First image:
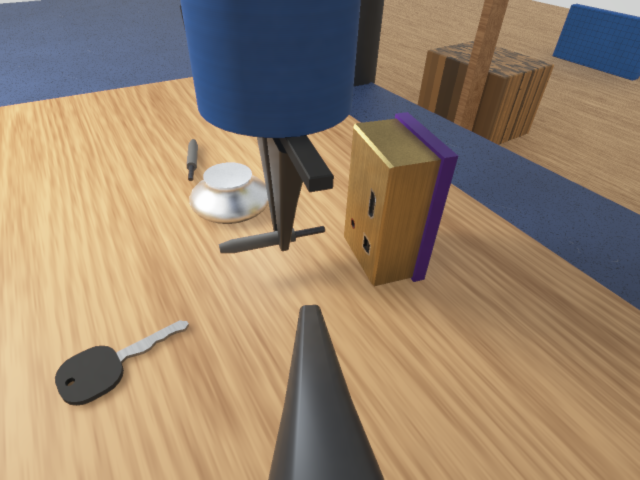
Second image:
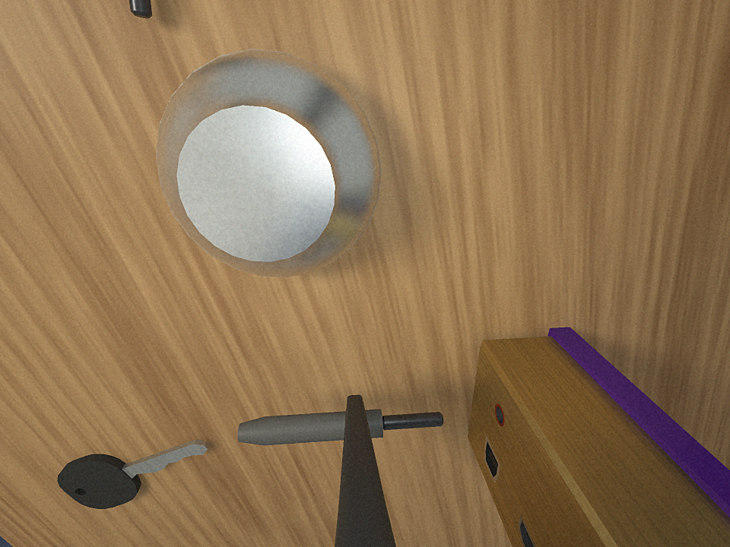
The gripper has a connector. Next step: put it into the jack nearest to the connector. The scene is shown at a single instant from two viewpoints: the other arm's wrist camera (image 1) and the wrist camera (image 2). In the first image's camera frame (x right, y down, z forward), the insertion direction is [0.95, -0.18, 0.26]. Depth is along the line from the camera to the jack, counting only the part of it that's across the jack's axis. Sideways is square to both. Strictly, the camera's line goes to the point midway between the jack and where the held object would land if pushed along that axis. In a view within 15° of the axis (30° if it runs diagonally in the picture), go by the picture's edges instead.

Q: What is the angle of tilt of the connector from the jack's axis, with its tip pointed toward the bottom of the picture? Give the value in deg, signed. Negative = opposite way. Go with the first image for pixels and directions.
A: -0.1

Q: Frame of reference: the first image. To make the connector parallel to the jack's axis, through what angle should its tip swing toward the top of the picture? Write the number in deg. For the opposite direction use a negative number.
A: -0.1
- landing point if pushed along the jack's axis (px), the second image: (499, 414)
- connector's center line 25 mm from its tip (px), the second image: (358, 424)
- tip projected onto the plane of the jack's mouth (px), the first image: (352, 223)
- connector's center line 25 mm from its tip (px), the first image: (282, 237)
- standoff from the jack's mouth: 17 mm
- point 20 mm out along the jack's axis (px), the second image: (433, 419)
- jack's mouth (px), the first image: (352, 223)
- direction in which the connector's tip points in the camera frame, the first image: [0.95, -0.19, 0.26]
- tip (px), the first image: (324, 228)

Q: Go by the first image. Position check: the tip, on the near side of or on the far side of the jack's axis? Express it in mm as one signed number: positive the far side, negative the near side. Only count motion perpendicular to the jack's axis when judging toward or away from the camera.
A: 0
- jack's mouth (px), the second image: (499, 415)
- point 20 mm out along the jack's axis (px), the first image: (320, 229)
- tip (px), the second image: (442, 418)

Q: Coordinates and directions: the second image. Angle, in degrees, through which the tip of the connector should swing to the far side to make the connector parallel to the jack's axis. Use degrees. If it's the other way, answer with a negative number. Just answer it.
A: 0.1
